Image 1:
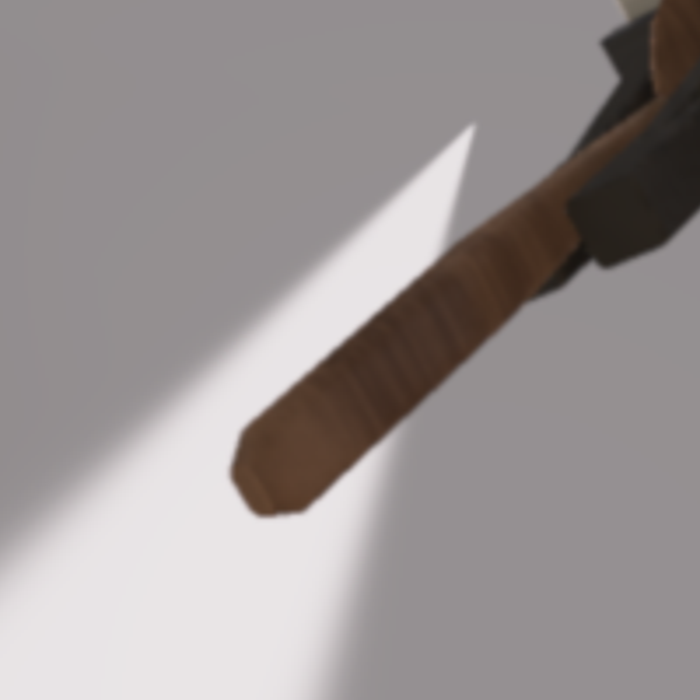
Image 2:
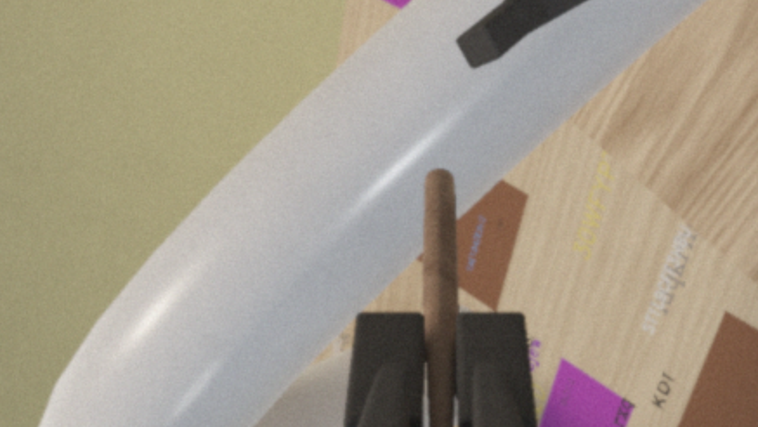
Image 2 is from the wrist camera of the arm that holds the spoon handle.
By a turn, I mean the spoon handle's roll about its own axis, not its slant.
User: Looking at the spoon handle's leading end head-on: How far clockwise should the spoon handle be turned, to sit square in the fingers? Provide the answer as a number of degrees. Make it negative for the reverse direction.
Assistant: -4
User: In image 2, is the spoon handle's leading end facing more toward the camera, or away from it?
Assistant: away
